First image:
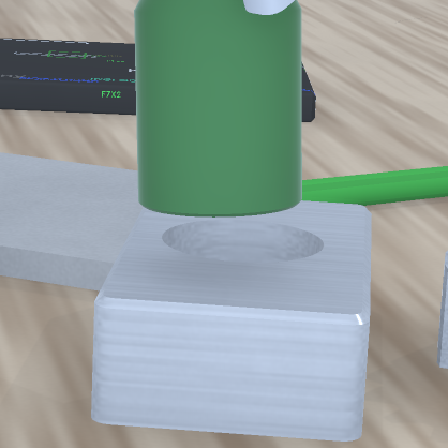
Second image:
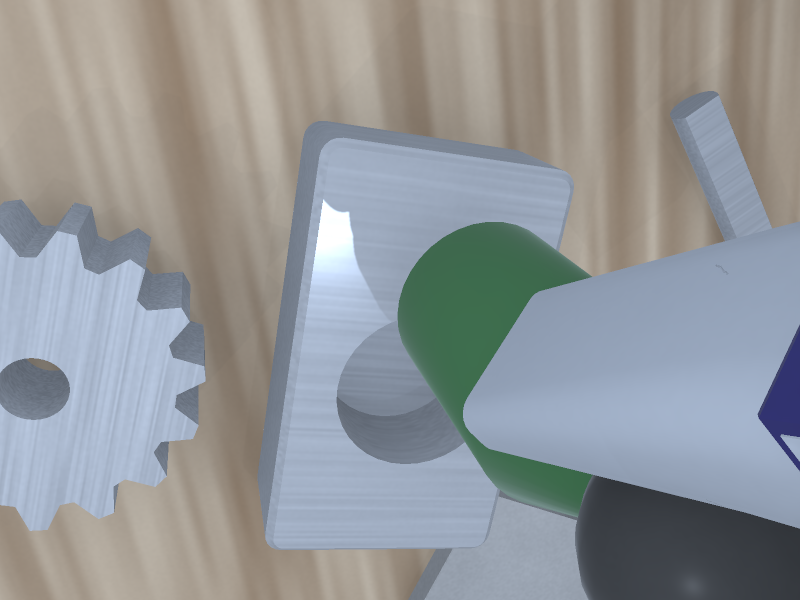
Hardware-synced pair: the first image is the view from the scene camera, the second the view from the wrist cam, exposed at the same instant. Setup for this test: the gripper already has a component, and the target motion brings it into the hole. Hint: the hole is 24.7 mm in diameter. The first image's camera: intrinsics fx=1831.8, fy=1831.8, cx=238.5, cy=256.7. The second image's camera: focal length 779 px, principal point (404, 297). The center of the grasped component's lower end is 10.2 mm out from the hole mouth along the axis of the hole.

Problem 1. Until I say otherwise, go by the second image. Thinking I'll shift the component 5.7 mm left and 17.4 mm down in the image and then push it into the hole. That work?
Not yet. Swing the component's rear end 3 degrees left and 4 degrees up in the image, pivoting on its leading end. Then make that move, and push it straight in.
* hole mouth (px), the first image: (242, 240)
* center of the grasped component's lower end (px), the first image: (220, 202)
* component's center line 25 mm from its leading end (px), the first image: (218, 24)
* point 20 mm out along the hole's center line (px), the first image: (249, 111)
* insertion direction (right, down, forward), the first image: [-0.05, 0.96, 0.27]
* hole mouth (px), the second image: (418, 392)
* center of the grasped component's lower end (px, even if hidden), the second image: (480, 304)
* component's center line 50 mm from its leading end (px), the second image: (729, 569)
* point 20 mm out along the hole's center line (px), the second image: (459, 463)
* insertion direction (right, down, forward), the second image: [-0.24, -0.34, 0.91]
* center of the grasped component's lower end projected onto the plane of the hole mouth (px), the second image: (456, 279)
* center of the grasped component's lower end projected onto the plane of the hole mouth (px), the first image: (216, 271)

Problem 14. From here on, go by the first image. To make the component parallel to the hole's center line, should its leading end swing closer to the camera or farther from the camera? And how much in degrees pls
farther, 3 degrees
